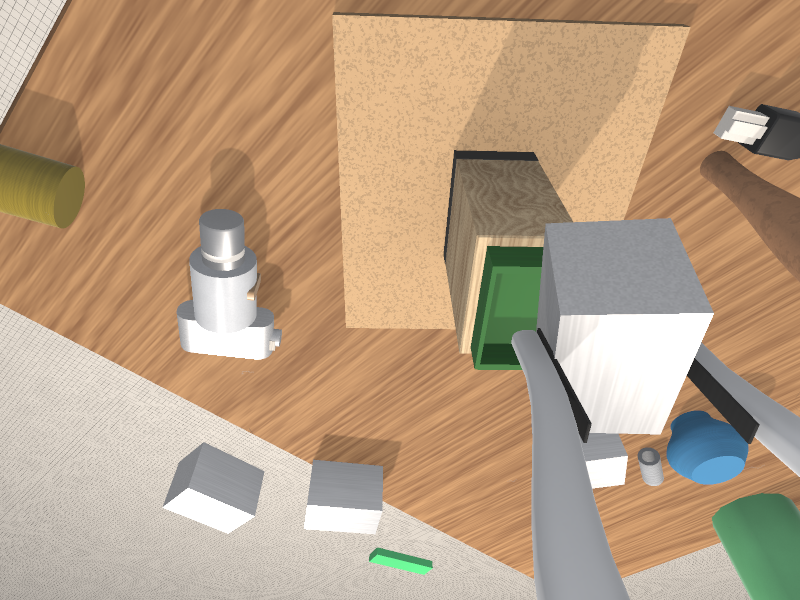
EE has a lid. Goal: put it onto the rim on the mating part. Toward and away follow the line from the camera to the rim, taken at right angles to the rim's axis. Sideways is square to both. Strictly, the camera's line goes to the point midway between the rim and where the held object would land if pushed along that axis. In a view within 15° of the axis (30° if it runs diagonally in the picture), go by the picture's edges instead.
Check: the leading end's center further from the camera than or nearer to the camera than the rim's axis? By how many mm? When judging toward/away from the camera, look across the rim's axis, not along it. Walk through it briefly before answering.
Leading end at [593, 287], rim at [522, 322]
Gap along the axis ≈ 5.0 mm
Pushed straight on, it lands at [588, 278]
Its miss has a component of 18.2 px nearer to the camera
Scale that way ≈ 2.31 px/mm
Offset = 18.2 / 2.31 = 7.9 mm
Answer: 7.9 mm nearer

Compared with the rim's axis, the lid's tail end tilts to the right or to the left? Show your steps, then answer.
Leading end at [593, 287]
30 mm back along its center line: [612, 366]
If it were straight, that would be at [630, 357]
The difference has a component of 20.0 px to the left
At about 4.05 px/mm, that's 20.0 / 4.05 = 4.9 mm
Its tail end leans asin(4.9 / 30) = 9° that way, so its leading end points to the right
Answer: Left

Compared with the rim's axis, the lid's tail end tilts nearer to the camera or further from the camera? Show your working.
If it were straight, the lid would be seen about 42° from end-on
It's seen about 45° from end-on
Its tail end leans 45 - 42 = 3° further from the camera, so its leading end points nearer to the camera
Answer: Further

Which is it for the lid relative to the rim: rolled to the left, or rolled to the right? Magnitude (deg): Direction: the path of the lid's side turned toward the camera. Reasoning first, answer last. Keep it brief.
Across its leading end, its midline runs from [539, 289] to [650, 286]
Matched to the rim, that would run from [540, 283] to [647, 292]
So it's rolled about 9° to the left
Answer: 9° left

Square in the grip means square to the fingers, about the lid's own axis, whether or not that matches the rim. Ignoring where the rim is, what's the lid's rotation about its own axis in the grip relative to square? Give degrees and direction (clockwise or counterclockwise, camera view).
10° counterclockwise

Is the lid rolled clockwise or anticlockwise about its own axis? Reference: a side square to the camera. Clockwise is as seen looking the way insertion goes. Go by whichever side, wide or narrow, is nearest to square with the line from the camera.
Clockwise

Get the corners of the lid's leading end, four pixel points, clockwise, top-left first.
[545, 222], [670, 217], [633, 341], [535, 341]

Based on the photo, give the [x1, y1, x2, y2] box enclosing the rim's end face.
[474, 266, 578, 370]

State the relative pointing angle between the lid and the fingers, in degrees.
20

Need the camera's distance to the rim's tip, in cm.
17.5 cm

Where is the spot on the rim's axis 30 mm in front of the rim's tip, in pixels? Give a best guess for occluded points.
[544, 390]

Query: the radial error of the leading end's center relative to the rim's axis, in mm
25.7
